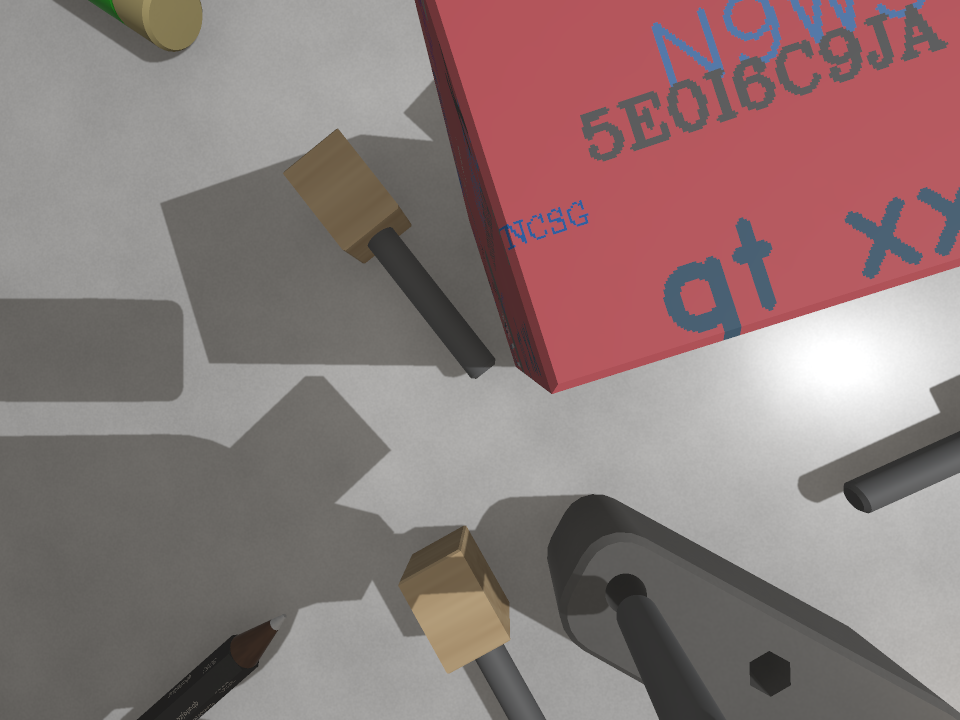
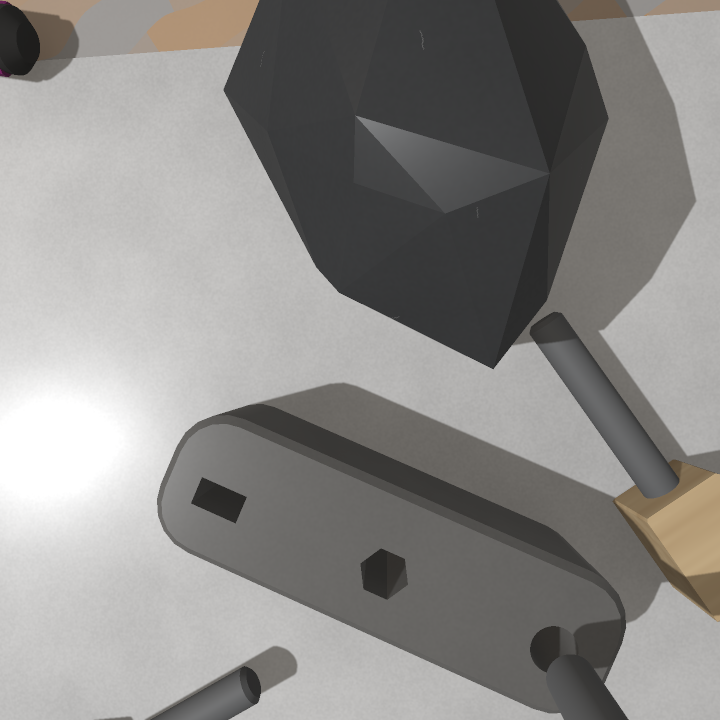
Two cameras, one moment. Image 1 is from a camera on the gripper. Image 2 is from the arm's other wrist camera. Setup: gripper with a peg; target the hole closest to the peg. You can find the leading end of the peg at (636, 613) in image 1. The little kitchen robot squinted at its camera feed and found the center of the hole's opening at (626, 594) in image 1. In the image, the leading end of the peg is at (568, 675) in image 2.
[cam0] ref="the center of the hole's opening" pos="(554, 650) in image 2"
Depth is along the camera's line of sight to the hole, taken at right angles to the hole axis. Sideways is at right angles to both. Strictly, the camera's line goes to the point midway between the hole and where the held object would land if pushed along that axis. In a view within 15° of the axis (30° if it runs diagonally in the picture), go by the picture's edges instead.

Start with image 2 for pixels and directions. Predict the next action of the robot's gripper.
It's lined up and straight, so slide it straight in.
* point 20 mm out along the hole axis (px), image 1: (656, 652)
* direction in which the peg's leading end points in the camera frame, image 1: [0.04, 0.01, 1.00]
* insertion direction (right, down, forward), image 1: [0.04, 0.01, 1.00]
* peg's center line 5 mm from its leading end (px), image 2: (579, 693)
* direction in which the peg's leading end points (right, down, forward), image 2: [0.04, 0.01, 1.00]
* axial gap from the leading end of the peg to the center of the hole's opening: 7.9 mm
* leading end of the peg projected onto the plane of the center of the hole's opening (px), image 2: (554, 651)
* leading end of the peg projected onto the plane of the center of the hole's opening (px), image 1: (625, 593)
